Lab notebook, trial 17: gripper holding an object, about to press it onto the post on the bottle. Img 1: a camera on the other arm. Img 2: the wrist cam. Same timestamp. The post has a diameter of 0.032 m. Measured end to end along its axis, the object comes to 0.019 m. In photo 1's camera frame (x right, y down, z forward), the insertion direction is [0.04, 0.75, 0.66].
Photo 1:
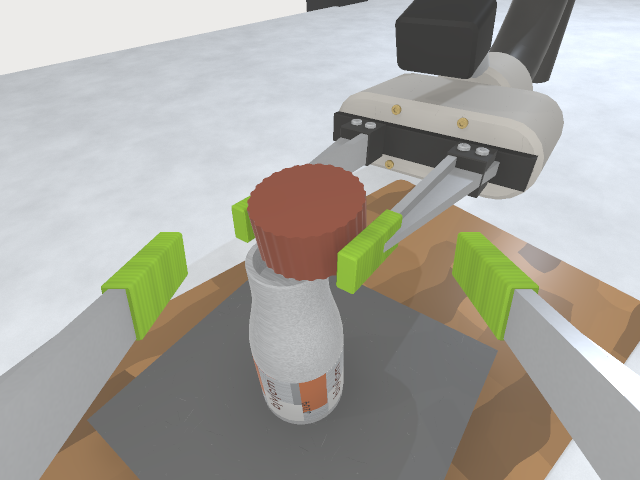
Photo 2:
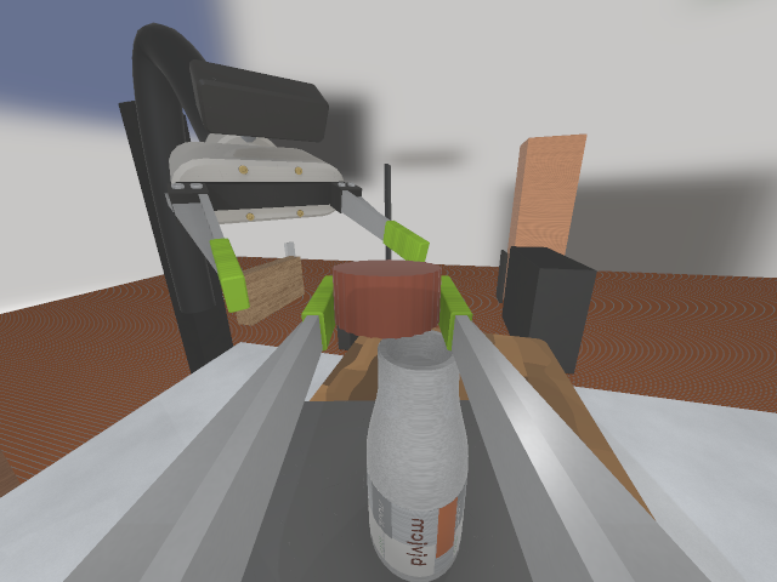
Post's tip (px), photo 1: [286, 256]
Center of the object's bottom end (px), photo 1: [312, 239]
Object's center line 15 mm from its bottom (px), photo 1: [307, 206]
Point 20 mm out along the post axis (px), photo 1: [280, 215]
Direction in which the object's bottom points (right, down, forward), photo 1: [0.10, 0.71, 0.70]
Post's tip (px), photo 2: [418, 346]
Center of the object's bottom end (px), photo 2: [387, 317]
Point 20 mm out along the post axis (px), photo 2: [419, 298]
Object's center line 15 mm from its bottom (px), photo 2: [387, 277]
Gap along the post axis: 13.4 mm
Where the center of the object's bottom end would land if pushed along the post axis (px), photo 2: [387, 349]
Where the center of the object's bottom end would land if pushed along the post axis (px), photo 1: [314, 266]

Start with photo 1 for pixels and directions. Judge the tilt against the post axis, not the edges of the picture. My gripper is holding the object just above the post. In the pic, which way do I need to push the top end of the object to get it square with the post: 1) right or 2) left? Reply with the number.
1

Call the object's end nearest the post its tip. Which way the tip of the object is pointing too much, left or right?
It points too much to the right.

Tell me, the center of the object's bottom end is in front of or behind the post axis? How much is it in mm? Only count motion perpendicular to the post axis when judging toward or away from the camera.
In front, 6.8 mm

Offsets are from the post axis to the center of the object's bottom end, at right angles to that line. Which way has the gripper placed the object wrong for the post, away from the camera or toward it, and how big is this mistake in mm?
Toward the camera, 6.8 mm.

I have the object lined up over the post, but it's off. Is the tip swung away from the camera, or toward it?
Away from the camera.

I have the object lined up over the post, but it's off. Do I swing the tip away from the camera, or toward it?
Toward the camera.

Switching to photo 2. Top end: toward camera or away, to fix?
toward
